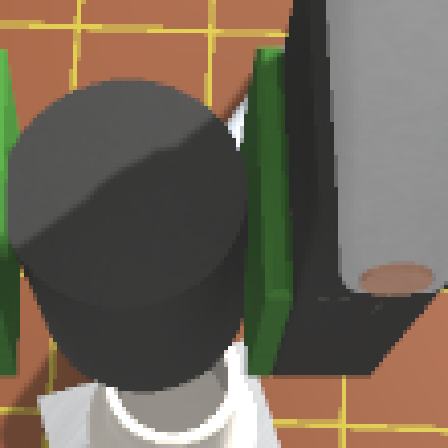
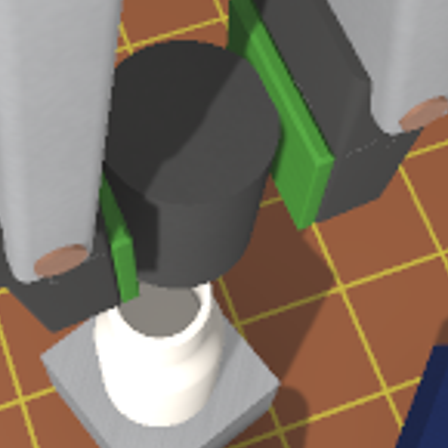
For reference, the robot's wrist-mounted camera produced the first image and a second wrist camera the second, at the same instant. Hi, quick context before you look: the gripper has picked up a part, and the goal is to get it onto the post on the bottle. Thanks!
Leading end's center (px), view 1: (144, 294)
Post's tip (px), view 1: (171, 377)
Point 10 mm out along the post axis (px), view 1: (171, 349)
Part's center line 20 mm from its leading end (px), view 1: (127, 211)
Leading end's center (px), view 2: (176, 216)
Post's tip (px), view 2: (159, 295)
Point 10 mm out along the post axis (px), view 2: (158, 273)
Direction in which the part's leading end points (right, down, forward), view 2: [-0.06, 0.41, 0.91]
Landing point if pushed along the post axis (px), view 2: (173, 286)
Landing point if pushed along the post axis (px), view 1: (149, 381)
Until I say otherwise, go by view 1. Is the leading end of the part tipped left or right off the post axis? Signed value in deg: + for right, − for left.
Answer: 3
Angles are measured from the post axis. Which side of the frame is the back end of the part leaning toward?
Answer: Left
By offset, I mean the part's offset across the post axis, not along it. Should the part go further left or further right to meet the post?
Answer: right
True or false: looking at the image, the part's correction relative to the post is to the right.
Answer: True
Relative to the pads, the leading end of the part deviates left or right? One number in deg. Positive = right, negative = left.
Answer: 4
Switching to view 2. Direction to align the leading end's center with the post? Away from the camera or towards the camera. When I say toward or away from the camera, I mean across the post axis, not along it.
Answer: Towards
